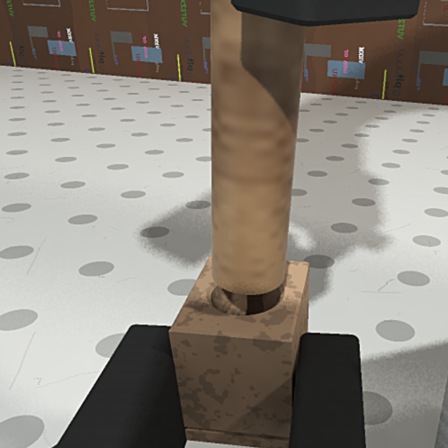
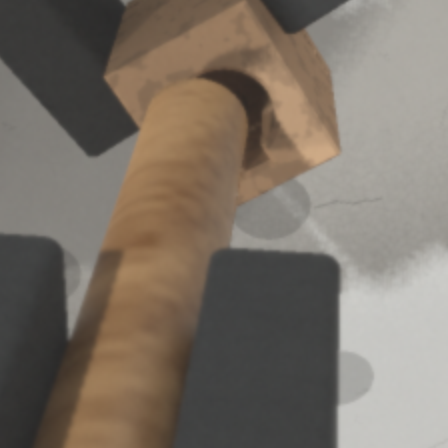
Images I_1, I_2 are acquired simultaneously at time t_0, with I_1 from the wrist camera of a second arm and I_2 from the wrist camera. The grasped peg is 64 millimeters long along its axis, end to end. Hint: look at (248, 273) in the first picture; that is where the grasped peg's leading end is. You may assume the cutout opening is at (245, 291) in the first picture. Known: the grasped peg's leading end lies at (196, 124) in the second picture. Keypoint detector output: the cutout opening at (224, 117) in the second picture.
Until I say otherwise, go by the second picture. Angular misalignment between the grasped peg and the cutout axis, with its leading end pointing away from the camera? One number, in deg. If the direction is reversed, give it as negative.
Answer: -3.0

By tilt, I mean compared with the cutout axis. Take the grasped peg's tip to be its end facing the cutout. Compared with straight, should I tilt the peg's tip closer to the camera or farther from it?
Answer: Farther from the camera.

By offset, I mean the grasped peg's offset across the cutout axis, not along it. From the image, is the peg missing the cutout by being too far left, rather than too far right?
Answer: Yes

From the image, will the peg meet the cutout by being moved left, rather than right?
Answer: No

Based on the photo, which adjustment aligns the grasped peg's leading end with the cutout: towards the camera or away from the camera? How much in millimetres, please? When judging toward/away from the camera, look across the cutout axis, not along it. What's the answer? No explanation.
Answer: 1.6 mm away

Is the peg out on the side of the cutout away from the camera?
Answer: No

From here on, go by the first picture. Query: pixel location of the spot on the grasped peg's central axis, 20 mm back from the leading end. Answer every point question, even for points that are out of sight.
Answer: (254, 137)

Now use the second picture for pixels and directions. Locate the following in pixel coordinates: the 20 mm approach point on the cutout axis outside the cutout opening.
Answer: (217, 213)

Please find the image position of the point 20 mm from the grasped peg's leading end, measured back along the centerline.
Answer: (168, 234)

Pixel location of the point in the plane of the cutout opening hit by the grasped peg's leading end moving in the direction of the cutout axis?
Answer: (199, 101)

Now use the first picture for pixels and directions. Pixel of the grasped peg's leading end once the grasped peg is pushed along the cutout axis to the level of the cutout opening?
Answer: (250, 303)

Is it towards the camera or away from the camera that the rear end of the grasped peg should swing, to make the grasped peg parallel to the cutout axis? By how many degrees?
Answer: 0.9° away

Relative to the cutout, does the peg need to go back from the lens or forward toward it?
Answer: Back from the lens, 3.2 mm.

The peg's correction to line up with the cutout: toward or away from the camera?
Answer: Away

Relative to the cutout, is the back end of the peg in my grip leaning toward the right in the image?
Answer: Yes

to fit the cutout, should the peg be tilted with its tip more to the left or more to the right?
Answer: right
